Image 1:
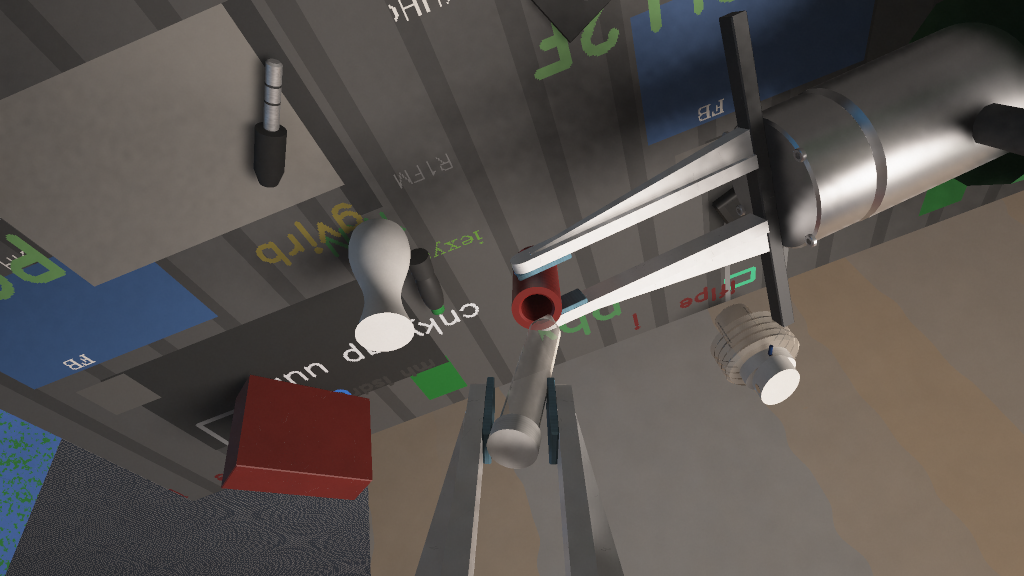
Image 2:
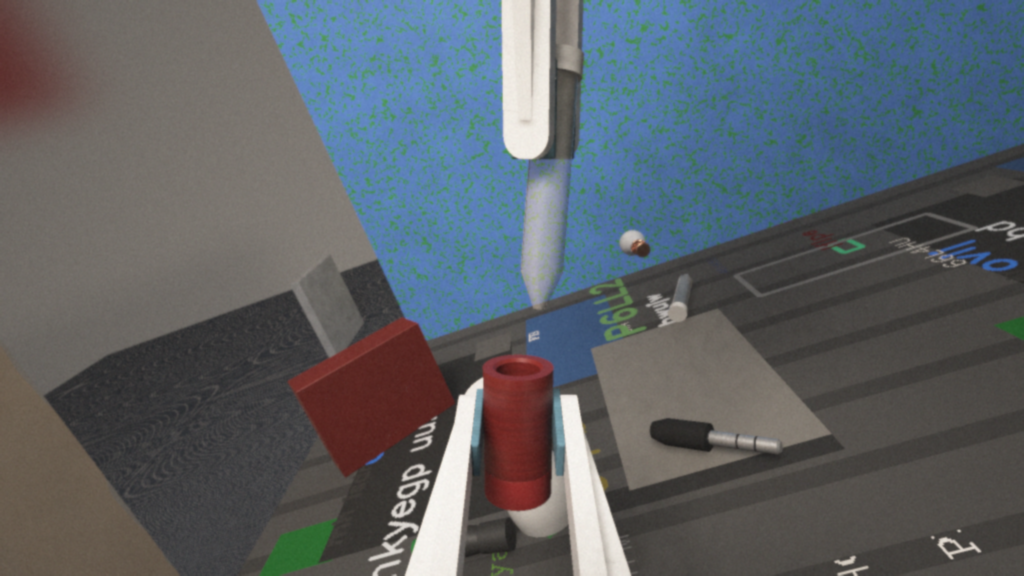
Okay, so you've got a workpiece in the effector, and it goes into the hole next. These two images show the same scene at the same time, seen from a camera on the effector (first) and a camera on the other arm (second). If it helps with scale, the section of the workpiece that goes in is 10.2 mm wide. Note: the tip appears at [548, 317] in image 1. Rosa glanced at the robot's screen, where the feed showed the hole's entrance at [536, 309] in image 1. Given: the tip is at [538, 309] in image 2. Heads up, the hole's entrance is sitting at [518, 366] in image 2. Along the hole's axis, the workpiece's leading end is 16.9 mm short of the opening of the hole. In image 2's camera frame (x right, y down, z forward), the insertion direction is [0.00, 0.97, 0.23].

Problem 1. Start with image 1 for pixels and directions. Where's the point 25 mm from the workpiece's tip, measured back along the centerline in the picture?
[536, 361]

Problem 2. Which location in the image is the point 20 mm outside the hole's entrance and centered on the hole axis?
[538, 339]

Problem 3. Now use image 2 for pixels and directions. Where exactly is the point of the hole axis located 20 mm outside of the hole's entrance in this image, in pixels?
[518, 291]

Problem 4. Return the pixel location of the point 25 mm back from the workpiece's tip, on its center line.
[546, 205]

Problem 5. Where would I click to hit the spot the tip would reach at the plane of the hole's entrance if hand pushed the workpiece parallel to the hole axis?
[538, 374]

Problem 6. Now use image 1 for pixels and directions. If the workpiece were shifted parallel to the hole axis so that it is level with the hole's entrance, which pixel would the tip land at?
[546, 292]

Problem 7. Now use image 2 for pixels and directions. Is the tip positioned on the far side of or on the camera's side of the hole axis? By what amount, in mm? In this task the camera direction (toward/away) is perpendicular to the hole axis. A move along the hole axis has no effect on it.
5 mm to the camera's side

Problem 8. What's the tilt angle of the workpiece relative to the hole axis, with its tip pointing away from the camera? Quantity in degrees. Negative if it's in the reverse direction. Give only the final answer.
-9.7

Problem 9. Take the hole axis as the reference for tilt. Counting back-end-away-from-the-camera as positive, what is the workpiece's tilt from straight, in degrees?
9.7 degrees

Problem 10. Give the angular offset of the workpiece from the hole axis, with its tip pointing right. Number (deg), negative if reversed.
-4.0

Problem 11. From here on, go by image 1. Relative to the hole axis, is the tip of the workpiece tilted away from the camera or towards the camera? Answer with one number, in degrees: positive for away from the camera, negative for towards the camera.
+1.3
